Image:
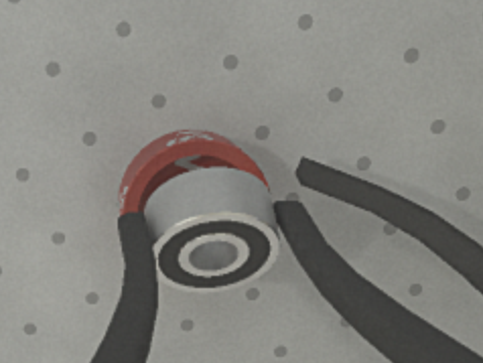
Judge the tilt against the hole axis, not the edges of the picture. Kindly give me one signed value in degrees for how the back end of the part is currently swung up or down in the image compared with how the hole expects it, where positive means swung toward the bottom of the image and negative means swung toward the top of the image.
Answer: +35°
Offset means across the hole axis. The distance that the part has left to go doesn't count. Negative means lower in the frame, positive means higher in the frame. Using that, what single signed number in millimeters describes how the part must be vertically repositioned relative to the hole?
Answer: -5 mm
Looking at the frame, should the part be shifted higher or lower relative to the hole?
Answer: Lower
